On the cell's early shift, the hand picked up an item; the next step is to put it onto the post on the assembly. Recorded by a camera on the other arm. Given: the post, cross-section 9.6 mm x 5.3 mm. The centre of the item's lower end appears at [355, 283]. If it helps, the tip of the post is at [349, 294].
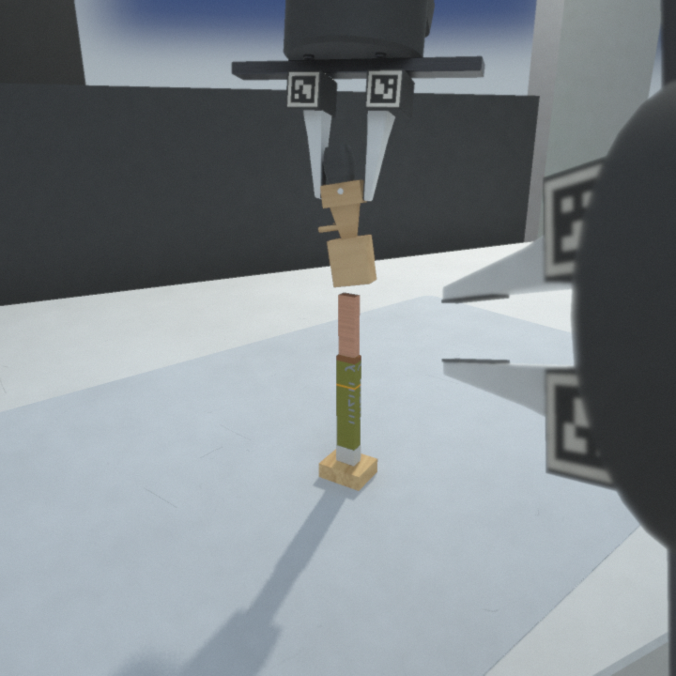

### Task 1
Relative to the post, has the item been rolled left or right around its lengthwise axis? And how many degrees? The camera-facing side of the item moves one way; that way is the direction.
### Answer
15° right
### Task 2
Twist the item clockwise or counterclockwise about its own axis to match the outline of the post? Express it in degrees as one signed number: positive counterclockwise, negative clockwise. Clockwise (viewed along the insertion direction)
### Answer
-15
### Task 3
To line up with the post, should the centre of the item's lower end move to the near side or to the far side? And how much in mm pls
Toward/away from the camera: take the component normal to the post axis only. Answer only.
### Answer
5.5 mm to the near side
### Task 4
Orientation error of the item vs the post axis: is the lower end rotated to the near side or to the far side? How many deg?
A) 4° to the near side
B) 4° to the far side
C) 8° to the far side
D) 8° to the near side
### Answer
D
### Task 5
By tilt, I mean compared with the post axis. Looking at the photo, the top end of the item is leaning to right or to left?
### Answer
left
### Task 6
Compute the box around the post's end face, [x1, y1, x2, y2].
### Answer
[338, 292, 360, 297]
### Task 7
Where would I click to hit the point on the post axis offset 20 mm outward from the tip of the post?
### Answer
[349, 255]
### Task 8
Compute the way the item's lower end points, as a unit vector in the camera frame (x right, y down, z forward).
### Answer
[0.14, 0.97, 0.21]
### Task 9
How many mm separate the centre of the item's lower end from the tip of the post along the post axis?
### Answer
4.3 mm
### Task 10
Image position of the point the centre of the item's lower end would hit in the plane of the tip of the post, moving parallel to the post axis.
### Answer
[355, 291]
